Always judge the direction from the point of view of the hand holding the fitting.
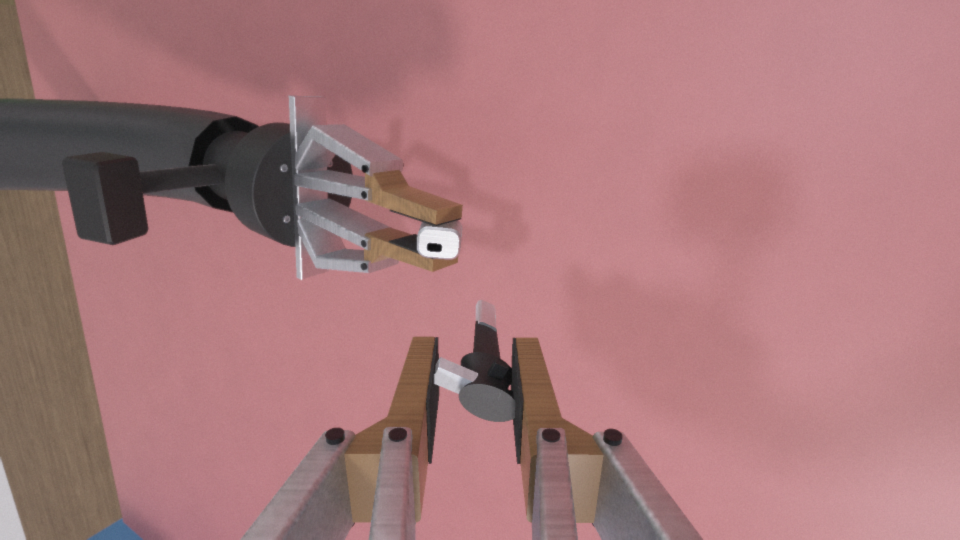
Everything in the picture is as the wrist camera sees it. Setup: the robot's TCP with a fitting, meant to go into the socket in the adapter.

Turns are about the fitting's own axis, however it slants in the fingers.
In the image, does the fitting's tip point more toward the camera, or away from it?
Away
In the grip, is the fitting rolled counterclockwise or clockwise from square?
Clockwise
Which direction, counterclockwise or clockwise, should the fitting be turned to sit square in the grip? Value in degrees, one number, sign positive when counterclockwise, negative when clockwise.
+26.7
